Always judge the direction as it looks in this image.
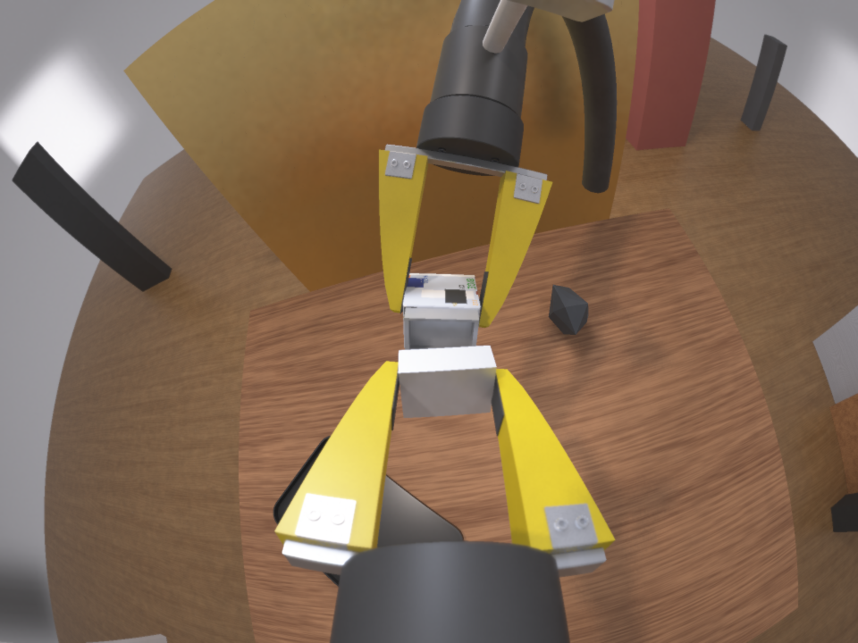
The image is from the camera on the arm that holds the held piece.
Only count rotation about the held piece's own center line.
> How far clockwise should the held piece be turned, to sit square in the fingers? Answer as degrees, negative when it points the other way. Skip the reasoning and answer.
5
